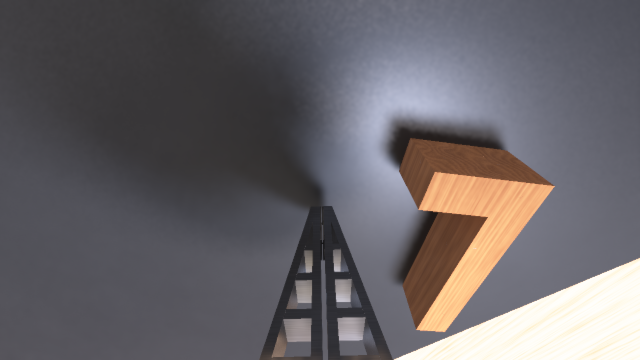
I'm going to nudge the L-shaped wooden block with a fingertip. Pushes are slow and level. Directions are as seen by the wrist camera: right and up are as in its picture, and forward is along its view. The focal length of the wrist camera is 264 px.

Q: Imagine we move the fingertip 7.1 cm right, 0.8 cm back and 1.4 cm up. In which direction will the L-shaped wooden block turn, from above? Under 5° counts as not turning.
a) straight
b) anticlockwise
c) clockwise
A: c

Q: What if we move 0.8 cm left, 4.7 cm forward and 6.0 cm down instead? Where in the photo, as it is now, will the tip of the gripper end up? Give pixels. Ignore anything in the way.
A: (308, 302)

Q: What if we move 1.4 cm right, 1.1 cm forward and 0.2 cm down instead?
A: (350, 218)

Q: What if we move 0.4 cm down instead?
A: (321, 224)

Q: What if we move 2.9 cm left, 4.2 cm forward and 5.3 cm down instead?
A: (272, 294)
